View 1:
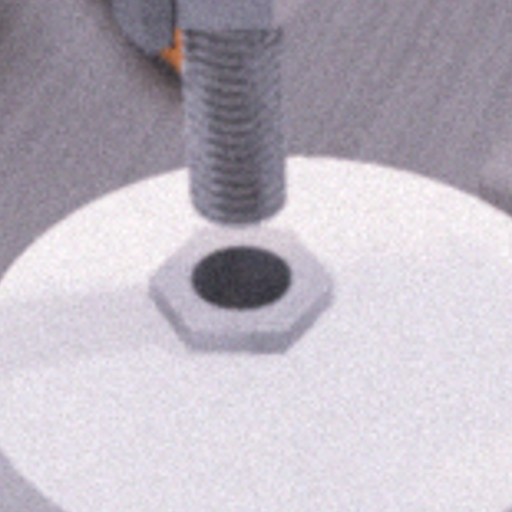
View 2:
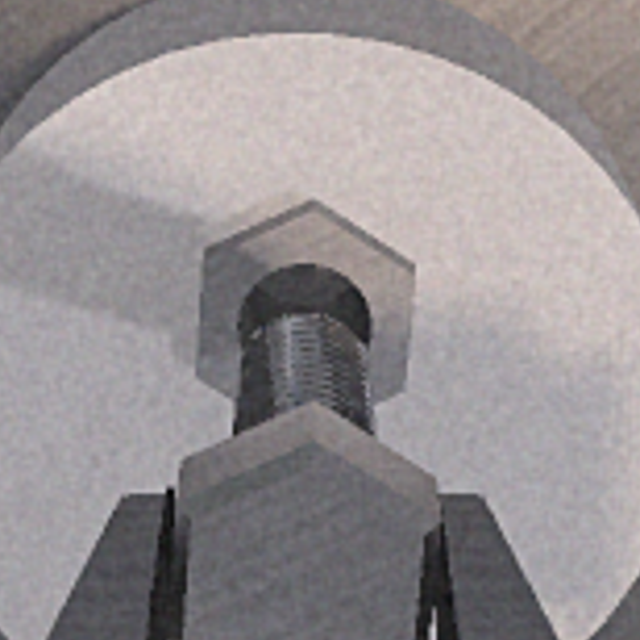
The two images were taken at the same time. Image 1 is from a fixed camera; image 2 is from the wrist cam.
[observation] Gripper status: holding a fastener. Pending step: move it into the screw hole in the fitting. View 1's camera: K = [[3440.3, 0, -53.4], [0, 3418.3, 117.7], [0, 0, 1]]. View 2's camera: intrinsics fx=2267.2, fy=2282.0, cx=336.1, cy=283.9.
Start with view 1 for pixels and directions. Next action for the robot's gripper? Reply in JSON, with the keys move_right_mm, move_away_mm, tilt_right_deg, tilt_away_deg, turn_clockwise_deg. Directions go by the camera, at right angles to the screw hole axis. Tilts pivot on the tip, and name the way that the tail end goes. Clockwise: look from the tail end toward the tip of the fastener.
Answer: {"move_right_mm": 0.1, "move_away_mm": -0.1, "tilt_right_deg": 0, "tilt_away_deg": 0, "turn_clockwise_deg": 0}
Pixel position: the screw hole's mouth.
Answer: (241, 277)
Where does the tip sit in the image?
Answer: (238, 201)
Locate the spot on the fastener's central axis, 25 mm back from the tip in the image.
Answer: (232, 32)
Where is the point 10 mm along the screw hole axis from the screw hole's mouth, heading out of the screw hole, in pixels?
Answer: (239, 214)
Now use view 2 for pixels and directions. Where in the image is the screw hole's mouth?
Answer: (304, 327)
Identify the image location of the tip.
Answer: (305, 374)
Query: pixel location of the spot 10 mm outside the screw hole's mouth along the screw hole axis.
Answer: (305, 367)
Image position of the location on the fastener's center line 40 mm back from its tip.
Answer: (303, 583)
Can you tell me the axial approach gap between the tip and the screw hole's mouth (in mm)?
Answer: 11.9 mm
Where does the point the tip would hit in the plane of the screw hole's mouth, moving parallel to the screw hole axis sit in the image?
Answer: (304, 325)
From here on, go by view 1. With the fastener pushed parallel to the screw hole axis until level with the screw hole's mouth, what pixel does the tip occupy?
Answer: (240, 277)
